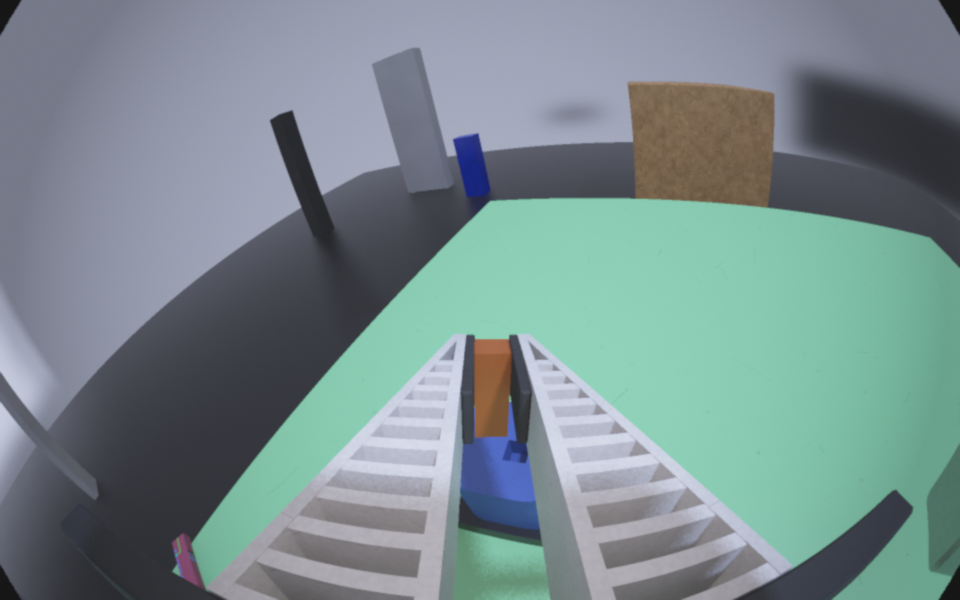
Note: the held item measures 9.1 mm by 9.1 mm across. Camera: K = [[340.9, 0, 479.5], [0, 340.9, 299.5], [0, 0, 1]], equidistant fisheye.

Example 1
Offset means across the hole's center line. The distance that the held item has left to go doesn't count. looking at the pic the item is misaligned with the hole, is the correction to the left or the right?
to the right
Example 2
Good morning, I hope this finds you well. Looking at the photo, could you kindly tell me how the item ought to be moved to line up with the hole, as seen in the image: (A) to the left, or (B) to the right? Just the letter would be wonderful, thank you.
B
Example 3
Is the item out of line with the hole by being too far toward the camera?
Yes
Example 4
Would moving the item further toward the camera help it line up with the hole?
No
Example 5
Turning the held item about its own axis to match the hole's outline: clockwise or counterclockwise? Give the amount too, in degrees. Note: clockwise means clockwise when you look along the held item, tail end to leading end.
clockwise, 20°
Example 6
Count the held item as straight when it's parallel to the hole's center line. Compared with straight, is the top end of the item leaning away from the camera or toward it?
Away
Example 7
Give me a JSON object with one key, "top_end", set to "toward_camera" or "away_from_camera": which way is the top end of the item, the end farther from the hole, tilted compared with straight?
{"top_end": "away_from_camera"}
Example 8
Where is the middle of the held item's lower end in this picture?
[490, 427]
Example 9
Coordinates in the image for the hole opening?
[517, 451]
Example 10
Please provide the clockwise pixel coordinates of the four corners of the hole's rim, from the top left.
[508, 439], [531, 443], [525, 463], [502, 459]
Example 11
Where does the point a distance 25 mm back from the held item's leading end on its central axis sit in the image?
[492, 350]
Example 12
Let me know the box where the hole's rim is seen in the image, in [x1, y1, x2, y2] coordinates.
[502, 439, 531, 463]
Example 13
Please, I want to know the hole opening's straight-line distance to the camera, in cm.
13.9 cm
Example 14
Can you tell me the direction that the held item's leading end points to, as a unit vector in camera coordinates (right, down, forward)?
[0.00, 0.96, 0.29]
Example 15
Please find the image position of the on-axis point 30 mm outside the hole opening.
[505, 407]
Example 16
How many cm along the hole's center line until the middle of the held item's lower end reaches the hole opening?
3.8 cm
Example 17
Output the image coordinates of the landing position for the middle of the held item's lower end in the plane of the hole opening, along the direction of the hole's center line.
[509, 480]
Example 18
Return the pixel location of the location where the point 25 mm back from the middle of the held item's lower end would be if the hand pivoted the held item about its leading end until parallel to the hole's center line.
[471, 370]
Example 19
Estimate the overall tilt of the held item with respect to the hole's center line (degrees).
21°
